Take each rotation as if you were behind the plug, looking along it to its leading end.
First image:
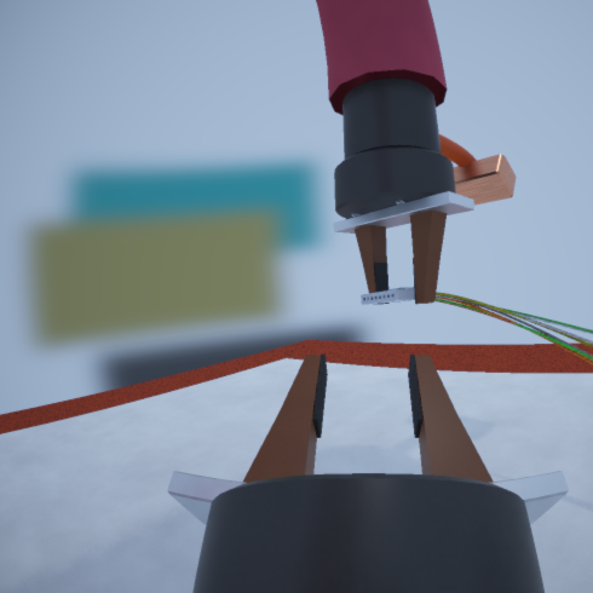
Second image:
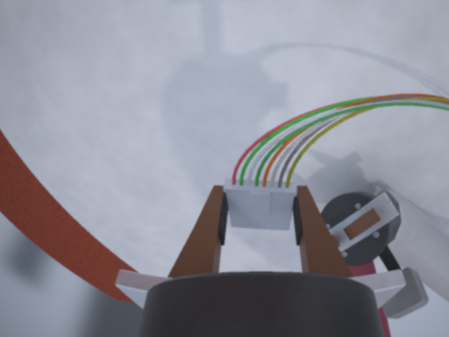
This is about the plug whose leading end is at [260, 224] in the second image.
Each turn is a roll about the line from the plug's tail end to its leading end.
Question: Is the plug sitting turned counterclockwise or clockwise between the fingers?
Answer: clockwise
